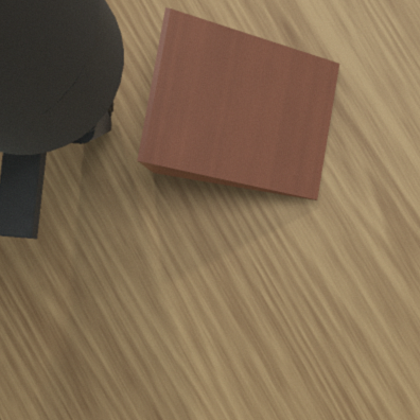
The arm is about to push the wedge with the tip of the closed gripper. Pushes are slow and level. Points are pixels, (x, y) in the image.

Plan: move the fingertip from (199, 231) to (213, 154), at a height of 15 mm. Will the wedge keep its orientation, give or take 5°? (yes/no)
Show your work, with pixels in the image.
In the image, it goes mostly up.
The center of mass is at (221, 108).
The push's line passes through the center of mass.
Pushing up, through the center of mass, slides it with almost no turn.
Answer: yes
